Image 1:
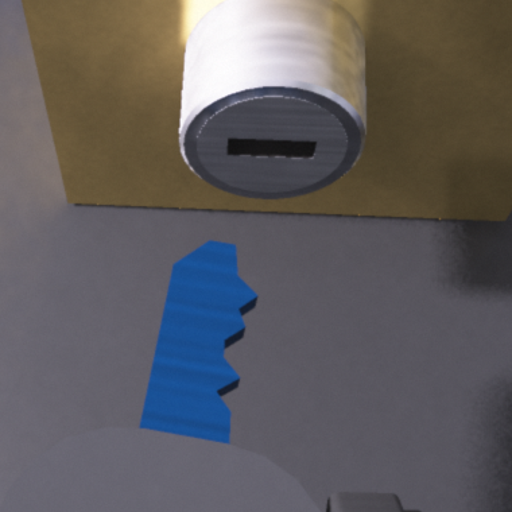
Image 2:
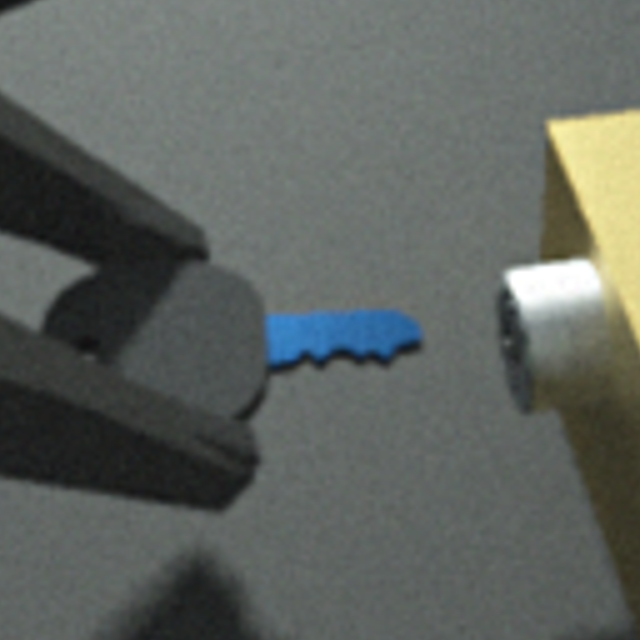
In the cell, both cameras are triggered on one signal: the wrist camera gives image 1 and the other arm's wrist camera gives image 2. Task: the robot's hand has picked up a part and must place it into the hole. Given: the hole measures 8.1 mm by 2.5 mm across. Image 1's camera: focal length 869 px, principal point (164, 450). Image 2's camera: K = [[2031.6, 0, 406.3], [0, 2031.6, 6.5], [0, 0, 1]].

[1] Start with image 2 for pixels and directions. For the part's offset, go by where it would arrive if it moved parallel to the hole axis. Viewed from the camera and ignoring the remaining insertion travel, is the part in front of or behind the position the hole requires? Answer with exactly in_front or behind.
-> behind

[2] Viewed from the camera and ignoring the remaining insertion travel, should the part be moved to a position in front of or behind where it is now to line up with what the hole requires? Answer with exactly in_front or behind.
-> in_front

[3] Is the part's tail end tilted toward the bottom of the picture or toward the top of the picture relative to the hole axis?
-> up

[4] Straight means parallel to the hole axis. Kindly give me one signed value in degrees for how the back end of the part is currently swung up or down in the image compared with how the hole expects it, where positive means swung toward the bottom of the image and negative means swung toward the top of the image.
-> -5°

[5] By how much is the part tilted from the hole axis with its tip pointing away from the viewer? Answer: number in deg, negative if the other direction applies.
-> -5

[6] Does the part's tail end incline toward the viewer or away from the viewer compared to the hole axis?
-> away
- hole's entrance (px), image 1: (271, 148)
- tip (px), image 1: (221, 249)
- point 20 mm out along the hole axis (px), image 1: (264, 344)
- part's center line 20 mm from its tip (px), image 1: (182, 456)
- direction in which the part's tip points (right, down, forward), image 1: [0.19, -0.94, 0.29]
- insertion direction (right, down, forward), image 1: [0.07, -0.95, 0.30]
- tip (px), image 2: (421, 337)
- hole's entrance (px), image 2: (512, 343)
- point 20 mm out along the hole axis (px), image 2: (349, 367)
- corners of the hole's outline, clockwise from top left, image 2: (504, 313), (520, 360), (520, 375), (503, 328)
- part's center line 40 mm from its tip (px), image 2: (91, 356)
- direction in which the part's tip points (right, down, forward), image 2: [1.00, -0.05, 0.07]
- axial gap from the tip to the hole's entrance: 10.3 mm
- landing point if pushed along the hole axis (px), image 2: (503, 325)
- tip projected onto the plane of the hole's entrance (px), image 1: (226, 152)

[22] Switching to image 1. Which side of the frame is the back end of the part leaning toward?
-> Left

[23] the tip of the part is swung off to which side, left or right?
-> right
